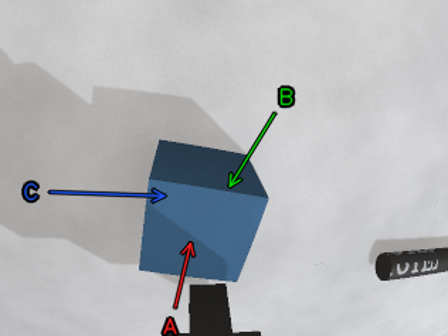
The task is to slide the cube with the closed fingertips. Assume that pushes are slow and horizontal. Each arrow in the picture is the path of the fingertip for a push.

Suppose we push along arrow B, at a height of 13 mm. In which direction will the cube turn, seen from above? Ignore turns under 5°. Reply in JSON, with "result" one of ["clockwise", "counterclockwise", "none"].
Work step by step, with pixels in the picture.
The push goes from (274, 113) to (230, 186).
In the picture, it goes mostly down.
The center of mass is at (197, 208). Projected to the push's height, it's at (196, 201).
The push's line passes right of the center of mass.
Pushing down, right of the center of mass, turns it clockwise.
Answer: {"result": "clockwise"}
